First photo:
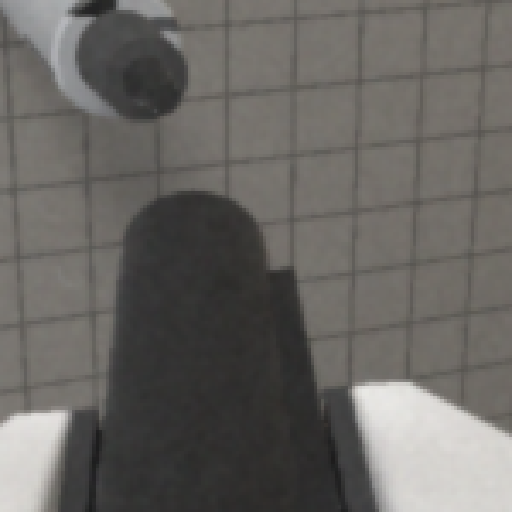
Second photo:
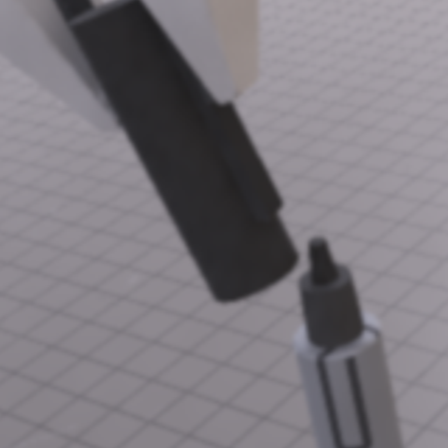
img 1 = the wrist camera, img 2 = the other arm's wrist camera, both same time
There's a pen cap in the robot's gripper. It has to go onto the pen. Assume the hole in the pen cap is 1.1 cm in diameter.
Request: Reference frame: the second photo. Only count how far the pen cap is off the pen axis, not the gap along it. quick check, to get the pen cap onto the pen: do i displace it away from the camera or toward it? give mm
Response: away from the camera, 11.9 mm
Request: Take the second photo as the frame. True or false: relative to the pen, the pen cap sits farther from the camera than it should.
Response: False
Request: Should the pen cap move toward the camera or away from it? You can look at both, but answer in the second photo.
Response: away
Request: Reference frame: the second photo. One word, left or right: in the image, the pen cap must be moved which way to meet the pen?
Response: right
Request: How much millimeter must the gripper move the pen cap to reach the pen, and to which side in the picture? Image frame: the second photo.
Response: 10.2 mm to the right
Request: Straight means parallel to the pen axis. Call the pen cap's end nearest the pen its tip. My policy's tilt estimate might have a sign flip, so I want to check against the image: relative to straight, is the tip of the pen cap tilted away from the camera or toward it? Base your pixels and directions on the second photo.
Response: The tip is tilted toward the camera.
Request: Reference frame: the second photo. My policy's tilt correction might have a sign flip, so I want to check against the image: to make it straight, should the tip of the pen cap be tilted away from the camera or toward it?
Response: The tip should be tilted away from the camera.
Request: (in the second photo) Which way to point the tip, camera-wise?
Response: Away from the camera.
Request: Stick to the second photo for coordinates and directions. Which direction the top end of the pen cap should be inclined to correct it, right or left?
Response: It should be inclined to the right.
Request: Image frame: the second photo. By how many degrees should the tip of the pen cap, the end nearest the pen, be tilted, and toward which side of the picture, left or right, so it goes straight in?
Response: 14° to the left
